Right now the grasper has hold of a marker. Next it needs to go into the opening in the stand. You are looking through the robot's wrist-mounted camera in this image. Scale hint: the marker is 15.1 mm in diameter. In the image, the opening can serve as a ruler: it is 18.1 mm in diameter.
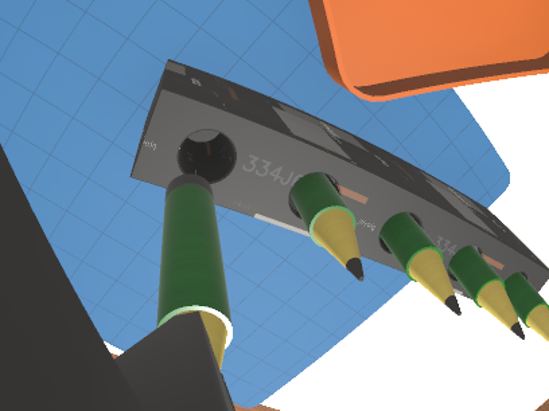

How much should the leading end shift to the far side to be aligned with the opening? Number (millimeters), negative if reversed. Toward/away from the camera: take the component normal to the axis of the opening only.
-9.7
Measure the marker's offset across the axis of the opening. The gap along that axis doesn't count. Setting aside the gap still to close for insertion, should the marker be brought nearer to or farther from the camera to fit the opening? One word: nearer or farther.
nearer
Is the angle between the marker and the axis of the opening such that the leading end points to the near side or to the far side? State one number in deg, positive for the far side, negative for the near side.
0
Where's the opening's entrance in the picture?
(207, 157)
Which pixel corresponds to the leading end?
(189, 194)
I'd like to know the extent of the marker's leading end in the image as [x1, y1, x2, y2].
[168, 175, 209, 212]
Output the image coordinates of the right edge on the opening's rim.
(234, 155)
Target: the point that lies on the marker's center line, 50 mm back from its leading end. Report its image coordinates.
(192, 290)
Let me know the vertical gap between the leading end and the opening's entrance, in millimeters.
6.6 mm
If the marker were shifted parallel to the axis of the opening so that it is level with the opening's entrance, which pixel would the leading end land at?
(188, 186)
